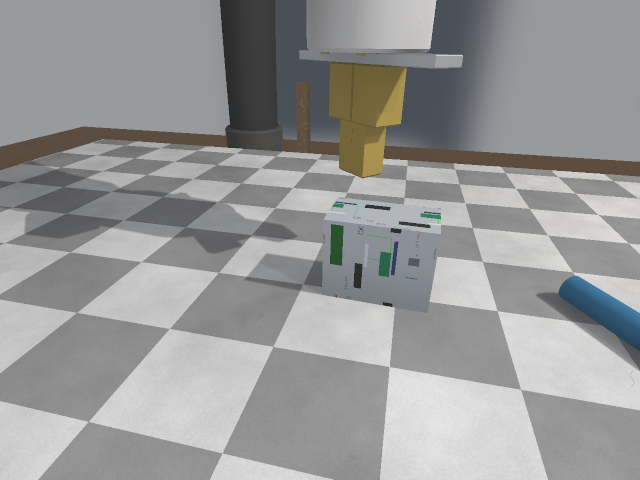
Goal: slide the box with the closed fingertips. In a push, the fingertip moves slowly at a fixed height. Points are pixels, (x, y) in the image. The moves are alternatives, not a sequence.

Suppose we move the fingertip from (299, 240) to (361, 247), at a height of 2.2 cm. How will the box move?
It slides, and turns clockwise by about 15° (seen from above).

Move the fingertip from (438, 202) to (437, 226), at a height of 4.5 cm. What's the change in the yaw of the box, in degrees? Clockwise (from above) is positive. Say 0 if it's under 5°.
29

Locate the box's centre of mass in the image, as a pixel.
(380, 252)

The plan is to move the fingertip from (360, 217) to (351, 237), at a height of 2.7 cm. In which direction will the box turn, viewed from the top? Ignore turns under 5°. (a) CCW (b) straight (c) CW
a

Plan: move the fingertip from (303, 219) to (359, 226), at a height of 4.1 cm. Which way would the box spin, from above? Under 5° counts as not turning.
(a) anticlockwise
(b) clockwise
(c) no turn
c

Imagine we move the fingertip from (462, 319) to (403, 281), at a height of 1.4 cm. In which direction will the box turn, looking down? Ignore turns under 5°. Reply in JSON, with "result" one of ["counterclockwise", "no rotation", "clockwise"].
{"result": "counterclockwise"}
